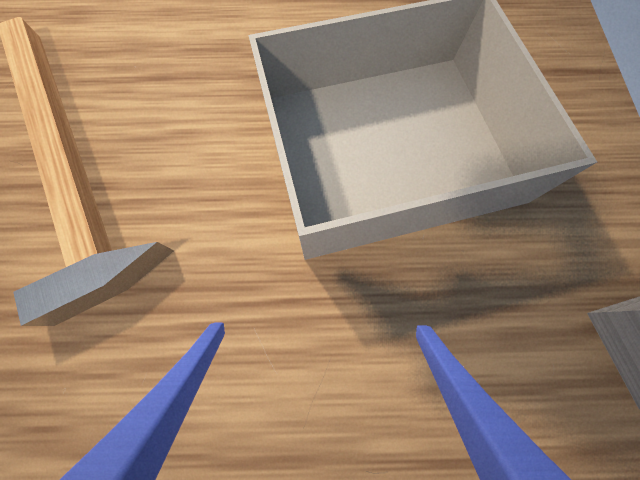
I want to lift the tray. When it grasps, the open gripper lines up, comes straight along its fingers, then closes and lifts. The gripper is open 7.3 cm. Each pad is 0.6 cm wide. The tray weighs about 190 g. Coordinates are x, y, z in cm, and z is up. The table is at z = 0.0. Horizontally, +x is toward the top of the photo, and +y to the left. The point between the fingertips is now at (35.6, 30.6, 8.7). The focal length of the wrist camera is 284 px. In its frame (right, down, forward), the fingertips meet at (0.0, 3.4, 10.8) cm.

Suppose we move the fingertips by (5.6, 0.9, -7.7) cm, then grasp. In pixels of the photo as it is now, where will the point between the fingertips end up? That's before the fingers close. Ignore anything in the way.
(306, 244)

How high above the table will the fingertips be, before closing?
1.0 cm

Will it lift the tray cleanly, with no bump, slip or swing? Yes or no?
No
